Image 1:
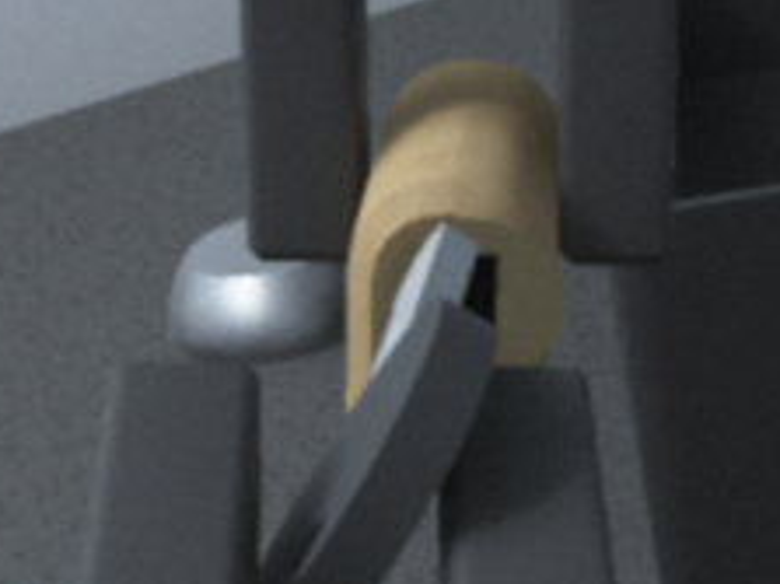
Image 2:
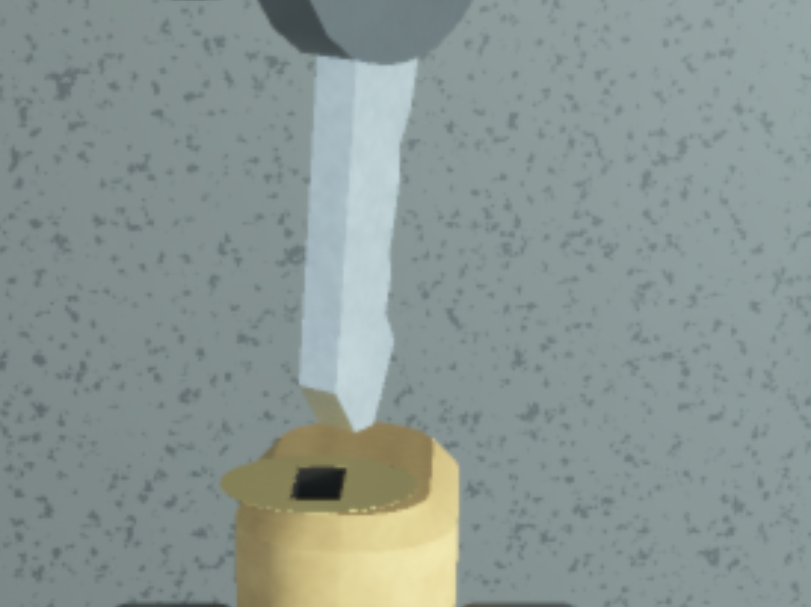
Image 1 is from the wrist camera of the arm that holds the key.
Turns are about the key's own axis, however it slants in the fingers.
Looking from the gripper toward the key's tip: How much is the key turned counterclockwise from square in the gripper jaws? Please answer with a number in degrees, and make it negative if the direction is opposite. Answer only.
-29.1

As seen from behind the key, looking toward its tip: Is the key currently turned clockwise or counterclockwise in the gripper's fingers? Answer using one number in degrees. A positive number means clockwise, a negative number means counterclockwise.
29.1
